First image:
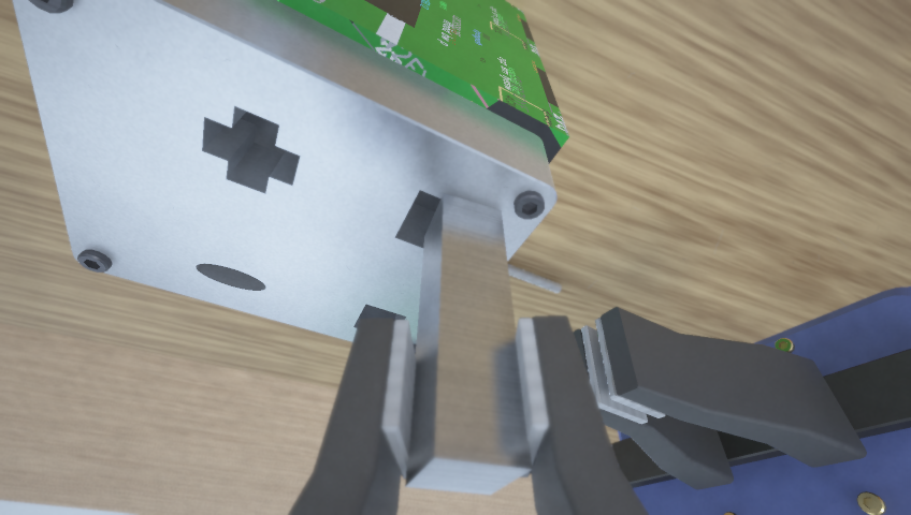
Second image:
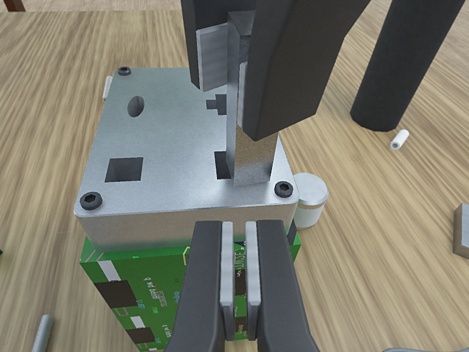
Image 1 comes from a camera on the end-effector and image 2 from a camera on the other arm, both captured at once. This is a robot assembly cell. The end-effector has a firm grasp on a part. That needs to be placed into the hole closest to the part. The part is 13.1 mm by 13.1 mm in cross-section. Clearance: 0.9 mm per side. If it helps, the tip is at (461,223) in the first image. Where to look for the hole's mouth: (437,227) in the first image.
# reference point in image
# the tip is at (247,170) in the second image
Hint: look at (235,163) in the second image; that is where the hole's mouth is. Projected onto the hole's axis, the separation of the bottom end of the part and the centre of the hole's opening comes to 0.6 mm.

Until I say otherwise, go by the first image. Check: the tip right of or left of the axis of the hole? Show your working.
Tip at (461,223), hole at (437,227)
Gap along the axis ≈ 0.6 mm
Pushed straight in, it lands at (461,222)
Its miss has a component of 24.2 px right
Scale that way ≈ 4.49 px/mm
Offset = 24.2 / 4.49 = 5.4 mm
So: Right
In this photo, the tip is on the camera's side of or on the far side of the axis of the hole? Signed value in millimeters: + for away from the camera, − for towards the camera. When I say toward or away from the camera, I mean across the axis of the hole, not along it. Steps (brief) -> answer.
The first image: tip at (461,223), hole at (437,227)
The second image: tip at (247,170), hole at (235,163)
Let g be the gap along the axis, d the offset away from the first image's camera, and s the offset to the right in the first image
s ≈ 5.4 mm
In the first image it looks -1.2 mm out along the axis: 0.64 g + 0.77 d - 0.04 s = -1.2
In the second image it looks -2.0 mm out along the axis: 0.72 g - 0.38 d - 0.58 s = -2.0
Solving: g = 0.6 mm, d = -1.8 mm
So: -1.8
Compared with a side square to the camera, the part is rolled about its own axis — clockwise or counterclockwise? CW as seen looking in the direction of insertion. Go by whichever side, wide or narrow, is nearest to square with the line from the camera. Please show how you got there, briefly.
Across its tip, its midline runs from (433,215) to (488,231)
Square to the camera, that would run from (432,224) to (491,223)
So it's rolled about 22° clockwise
So: Clockwise
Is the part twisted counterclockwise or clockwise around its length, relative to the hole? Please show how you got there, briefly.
Across its tip, its midline runs from (433,215) to (488,231)
Matched to the hole, that would run from (434,213) to (487,233)
So it's rolled about 6° counterclockwise
So: Counterclockwise
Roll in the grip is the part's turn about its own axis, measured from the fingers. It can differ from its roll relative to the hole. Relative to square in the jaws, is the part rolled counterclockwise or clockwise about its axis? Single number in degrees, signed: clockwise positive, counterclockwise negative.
+22
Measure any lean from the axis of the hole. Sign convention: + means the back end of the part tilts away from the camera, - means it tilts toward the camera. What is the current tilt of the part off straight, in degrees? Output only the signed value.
+2
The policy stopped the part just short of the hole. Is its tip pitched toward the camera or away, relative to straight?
Its tip is pitched toward the camera.
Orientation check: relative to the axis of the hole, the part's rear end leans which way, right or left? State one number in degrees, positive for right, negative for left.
+1
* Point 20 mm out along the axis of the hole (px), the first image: (431,294)
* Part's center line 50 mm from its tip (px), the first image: (465,467)
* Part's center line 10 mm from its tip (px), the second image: (249,150)
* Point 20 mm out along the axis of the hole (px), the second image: (238,119)
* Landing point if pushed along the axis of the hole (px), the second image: (247,171)
